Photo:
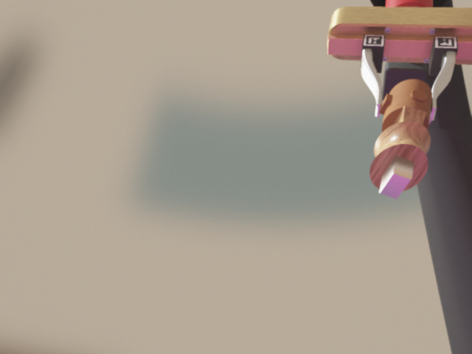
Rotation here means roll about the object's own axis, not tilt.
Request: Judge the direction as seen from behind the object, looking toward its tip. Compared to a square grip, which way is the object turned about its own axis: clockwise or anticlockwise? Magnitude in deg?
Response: 17° anticlockwise
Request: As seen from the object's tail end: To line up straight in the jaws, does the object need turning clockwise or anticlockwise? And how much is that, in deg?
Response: 17° clockwise
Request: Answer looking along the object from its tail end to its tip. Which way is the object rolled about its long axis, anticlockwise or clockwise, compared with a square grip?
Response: anticlockwise
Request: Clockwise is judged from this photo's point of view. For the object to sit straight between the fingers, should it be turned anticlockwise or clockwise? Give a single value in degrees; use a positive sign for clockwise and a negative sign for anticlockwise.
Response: -17
